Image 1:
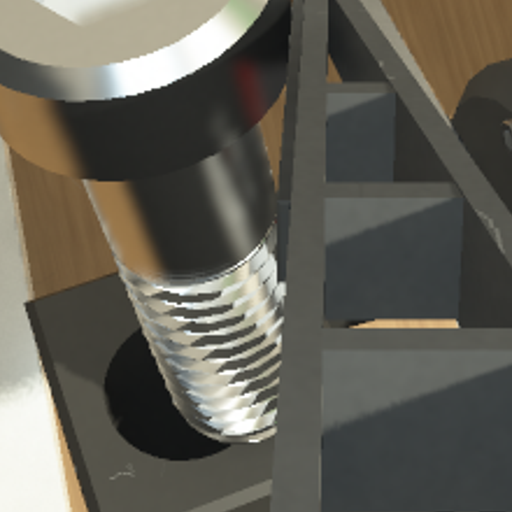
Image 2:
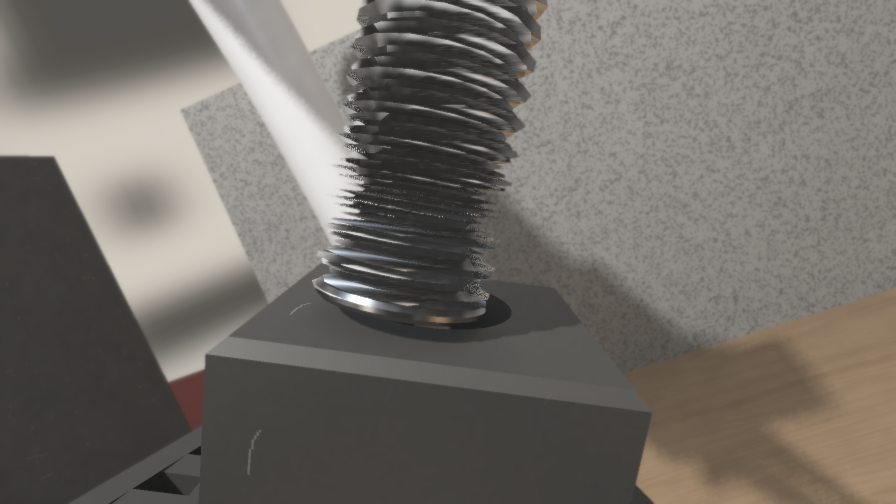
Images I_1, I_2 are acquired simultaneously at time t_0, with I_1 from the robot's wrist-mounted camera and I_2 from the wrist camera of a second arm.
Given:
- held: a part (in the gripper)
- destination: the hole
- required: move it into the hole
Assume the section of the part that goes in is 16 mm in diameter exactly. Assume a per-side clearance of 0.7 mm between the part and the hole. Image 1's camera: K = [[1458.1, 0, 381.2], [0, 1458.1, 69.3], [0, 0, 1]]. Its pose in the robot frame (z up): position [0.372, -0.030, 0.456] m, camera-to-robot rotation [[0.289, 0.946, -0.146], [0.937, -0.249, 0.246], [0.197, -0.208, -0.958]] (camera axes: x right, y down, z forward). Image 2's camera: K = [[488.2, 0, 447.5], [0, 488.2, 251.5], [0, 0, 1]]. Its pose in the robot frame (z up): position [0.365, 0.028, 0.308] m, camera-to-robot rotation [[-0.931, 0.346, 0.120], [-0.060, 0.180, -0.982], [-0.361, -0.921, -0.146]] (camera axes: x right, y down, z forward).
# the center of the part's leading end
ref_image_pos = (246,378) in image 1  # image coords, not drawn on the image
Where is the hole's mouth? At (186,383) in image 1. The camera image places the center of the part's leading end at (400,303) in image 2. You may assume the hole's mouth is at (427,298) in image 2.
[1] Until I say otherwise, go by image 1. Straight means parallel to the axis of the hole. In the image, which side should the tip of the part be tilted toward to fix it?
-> Left

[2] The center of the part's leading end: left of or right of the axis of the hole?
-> right

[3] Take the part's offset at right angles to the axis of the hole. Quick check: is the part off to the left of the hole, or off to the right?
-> It's off to the right.

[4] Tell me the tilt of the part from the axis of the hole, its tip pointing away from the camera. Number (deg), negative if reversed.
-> -1

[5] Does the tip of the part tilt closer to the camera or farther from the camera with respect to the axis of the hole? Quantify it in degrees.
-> closer, 1°

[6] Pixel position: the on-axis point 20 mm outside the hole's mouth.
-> (171,284)

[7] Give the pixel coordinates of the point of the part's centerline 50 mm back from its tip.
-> (148,77)

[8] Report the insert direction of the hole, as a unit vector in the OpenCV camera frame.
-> [-0.03, 0.64, 0.77]

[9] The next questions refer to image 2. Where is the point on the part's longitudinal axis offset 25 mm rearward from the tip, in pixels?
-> (450,21)

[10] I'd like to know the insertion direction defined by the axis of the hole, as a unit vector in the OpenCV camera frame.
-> [-0.13, 0.97, 0.19]

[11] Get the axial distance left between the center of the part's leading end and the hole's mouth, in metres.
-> 0.0010 m

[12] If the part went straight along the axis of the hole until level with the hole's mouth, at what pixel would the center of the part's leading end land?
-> (399,313)

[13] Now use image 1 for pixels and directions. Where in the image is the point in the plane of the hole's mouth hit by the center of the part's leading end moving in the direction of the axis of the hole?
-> (246,382)

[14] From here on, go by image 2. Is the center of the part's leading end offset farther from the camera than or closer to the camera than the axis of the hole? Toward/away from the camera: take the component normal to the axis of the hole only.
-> closer

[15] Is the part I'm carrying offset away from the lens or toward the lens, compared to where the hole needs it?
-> It's offset toward the lens.
